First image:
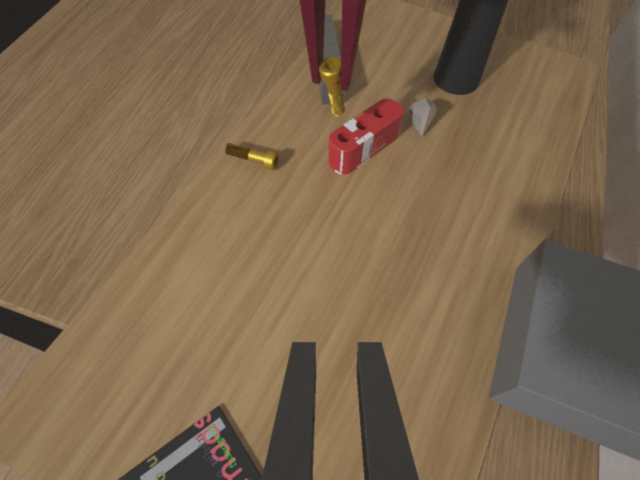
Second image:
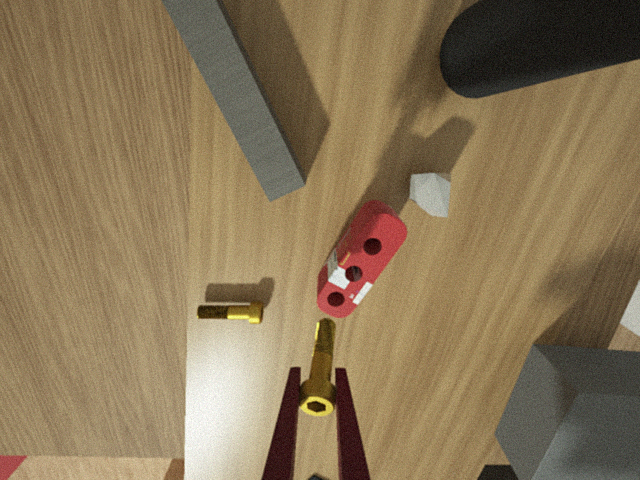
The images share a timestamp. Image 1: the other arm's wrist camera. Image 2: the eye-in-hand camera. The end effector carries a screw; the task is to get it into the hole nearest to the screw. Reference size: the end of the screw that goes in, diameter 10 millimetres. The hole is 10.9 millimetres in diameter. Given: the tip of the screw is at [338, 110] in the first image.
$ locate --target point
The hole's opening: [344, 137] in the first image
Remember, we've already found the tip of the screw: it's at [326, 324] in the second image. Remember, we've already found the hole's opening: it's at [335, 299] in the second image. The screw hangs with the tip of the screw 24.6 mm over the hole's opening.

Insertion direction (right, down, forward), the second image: [0.00, -0.36, 0.93]
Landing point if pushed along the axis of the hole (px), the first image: [337, 134]
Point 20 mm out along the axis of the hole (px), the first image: [345, 117]
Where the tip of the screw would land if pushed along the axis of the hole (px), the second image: [326, 298]
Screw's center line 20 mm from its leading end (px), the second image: [322, 356]

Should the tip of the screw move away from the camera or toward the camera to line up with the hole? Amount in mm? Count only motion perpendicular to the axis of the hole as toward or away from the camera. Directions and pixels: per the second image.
1.0 mm away

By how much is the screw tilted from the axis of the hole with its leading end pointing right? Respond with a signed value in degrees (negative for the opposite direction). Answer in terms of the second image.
7
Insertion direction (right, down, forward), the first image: [-0.02, 0.47, 0.88]

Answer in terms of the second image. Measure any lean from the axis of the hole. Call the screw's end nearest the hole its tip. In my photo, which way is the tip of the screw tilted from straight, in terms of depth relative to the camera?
Toward the camera

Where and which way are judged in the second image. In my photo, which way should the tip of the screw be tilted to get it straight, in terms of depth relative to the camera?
Away from the camera
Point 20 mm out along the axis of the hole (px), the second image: [337, 319]
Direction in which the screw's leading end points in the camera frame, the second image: [0.11, -0.51, 0.85]

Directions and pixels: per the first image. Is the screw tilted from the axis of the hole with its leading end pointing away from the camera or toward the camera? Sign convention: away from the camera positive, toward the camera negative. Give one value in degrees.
8
